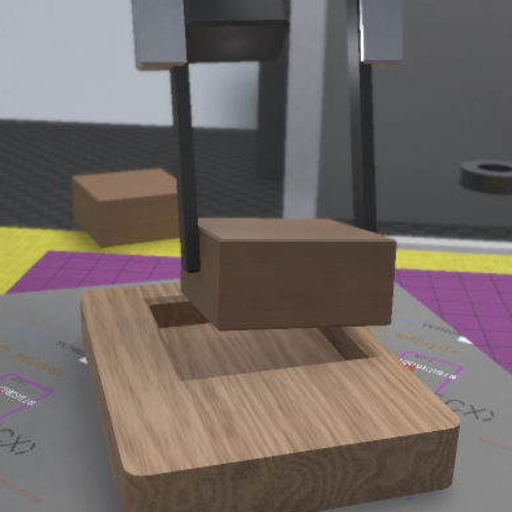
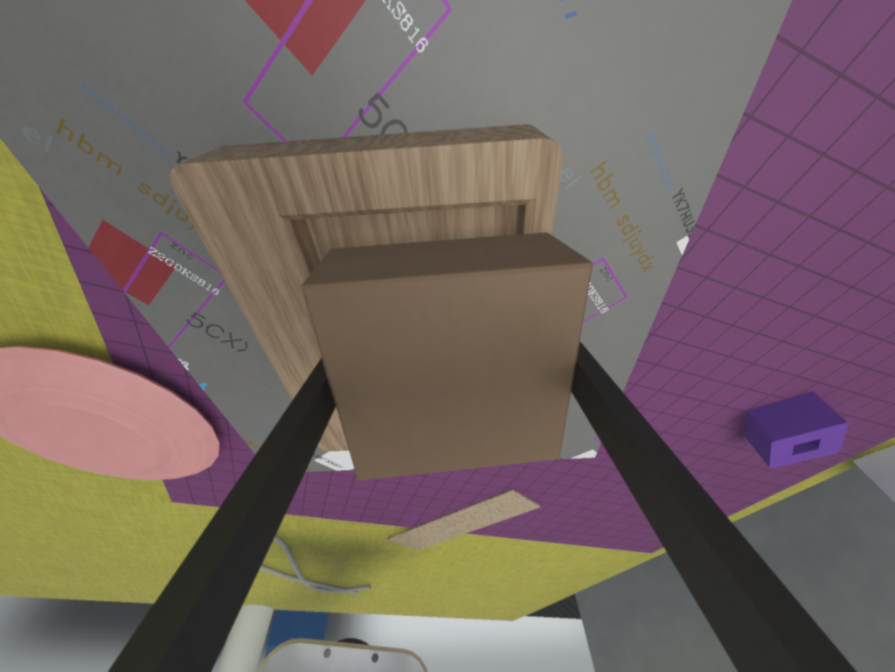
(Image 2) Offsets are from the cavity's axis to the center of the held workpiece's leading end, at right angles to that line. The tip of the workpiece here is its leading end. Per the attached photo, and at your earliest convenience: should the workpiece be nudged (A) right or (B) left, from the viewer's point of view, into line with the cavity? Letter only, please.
B
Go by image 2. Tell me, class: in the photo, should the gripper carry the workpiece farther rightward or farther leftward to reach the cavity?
It should carry it farther leftward.
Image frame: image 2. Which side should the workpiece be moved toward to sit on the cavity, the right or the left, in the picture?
left
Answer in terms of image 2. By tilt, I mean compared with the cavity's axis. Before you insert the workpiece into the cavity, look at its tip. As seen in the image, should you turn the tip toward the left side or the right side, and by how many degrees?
The right side, 3 degrees
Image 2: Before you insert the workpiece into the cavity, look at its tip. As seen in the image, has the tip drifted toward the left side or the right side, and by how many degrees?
The left side, 3 degrees
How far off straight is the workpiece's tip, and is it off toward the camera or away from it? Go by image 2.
11°, away from the camera
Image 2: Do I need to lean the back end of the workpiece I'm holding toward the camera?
No.
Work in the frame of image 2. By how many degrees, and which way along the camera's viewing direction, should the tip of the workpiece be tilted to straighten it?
11° toward the camera
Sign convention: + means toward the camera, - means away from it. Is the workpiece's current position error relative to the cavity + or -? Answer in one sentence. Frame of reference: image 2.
The error is -.
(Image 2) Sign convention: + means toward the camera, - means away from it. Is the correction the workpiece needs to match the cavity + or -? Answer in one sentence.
The correction is +.
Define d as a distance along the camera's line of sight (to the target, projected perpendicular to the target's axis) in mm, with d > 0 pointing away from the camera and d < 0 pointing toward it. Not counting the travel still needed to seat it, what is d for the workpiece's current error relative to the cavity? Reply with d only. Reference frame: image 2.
2.7
